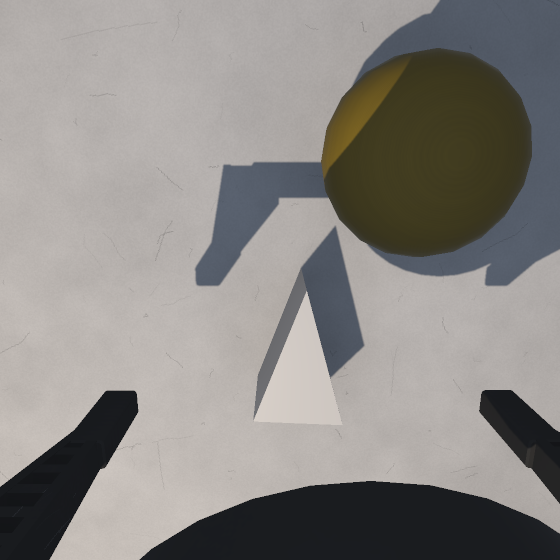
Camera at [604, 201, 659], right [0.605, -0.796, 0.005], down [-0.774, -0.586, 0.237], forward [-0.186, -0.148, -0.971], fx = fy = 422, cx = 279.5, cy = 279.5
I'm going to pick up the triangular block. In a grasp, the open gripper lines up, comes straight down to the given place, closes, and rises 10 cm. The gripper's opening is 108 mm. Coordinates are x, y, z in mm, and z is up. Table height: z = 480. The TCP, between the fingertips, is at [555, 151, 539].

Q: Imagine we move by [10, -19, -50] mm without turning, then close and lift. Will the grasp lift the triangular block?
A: Yes.

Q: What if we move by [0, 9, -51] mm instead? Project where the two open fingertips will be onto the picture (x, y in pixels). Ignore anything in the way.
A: [158, 329] and [409, 329]
